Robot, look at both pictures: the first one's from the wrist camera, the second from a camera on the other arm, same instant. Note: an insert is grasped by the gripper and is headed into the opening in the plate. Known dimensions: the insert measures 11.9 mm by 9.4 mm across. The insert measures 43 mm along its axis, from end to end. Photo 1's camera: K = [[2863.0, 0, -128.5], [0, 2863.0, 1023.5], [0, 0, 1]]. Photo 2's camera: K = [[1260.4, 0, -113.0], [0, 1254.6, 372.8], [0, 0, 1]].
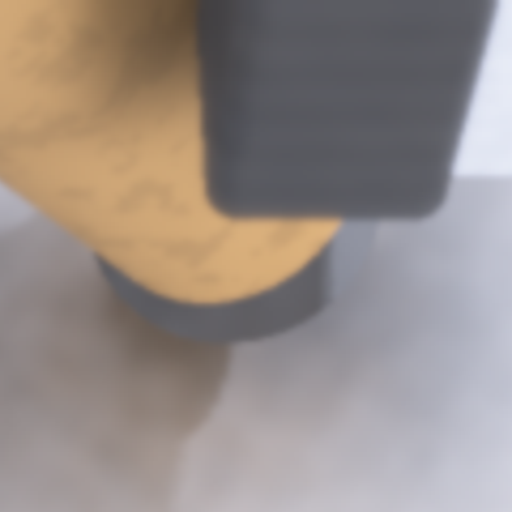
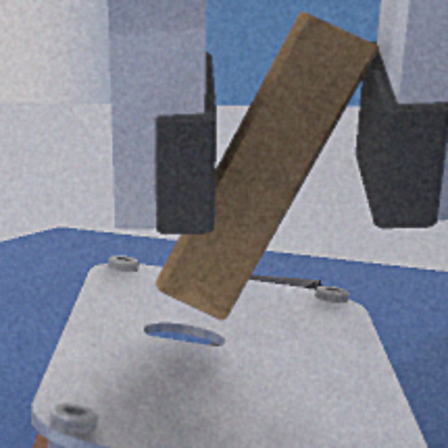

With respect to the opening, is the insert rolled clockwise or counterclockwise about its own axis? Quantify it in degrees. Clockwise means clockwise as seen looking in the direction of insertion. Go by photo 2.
2° counterclockwise
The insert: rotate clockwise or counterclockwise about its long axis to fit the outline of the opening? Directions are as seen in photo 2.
clockwise
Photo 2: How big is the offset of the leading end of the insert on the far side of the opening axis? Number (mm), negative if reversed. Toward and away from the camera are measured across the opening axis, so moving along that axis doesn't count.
0.2
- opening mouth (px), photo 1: (232, 198)
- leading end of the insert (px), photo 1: (227, 157)
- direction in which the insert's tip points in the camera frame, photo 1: [0.47, 0.06, 0.88]
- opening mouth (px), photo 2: (184, 335)
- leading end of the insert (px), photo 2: (190, 301)
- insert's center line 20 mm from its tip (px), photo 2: (256, 181)
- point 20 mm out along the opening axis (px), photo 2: (207, 205)
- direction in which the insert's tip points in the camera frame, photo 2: [-0.39, 0.85, 0.35]
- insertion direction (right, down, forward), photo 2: [-0.09, 0.94, 0.32]
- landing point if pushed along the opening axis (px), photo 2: (184, 334)
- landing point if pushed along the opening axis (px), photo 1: (234, 203)
